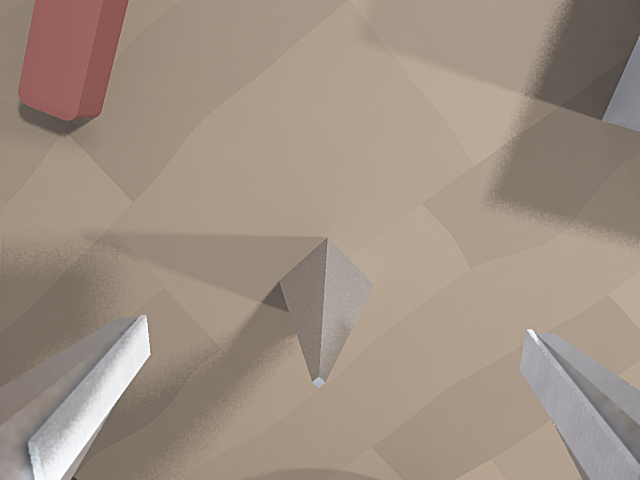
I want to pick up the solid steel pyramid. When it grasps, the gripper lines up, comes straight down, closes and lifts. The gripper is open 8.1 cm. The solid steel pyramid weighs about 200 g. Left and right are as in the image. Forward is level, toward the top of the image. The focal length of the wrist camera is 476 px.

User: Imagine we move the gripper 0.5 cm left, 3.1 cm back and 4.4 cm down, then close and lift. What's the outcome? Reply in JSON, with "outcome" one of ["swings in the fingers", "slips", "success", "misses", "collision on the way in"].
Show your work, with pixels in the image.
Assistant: Open fingertips: [196, 354] and [445, 364]
Their height above the table: 6.2 cm
Way in: clear.
The fingers overlap it by 1.5 cm from their tips.
Width at the pads: 1.0 cm
Once gripped, the pads press on it about 15° from head-on.
Weight: about 200 g
Center of mass: [324, 302], 0.0 cm horizontally from the middle of where it's gripped
The pads can hold that.
Answer: {"outcome": "success"}
